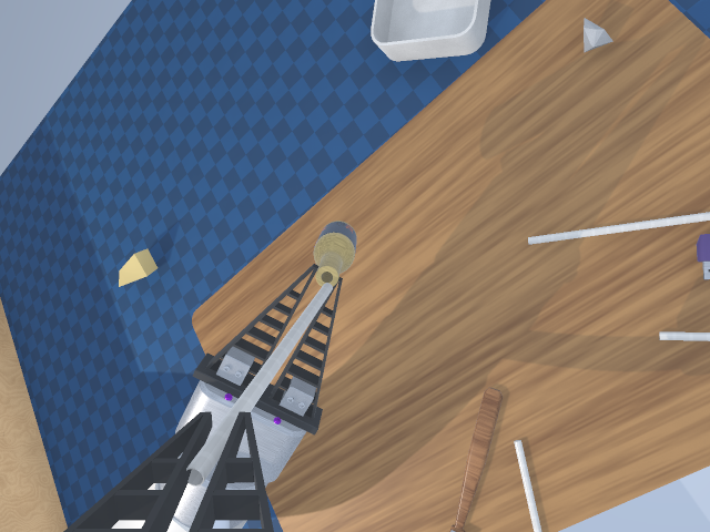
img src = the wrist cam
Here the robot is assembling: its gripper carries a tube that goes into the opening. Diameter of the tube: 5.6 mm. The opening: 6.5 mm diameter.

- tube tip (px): (327, 287)
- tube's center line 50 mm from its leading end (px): (303, 322)
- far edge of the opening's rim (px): (325, 282)
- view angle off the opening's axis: 18 degrees
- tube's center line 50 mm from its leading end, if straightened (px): (318, 322)
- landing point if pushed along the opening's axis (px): (328, 286)

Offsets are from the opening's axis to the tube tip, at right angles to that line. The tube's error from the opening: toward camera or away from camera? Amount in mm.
Away from camera, 5 mm.

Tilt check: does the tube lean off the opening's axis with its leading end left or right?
right

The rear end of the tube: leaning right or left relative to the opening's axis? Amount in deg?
left, 7 degrees
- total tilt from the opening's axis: 8 degrees
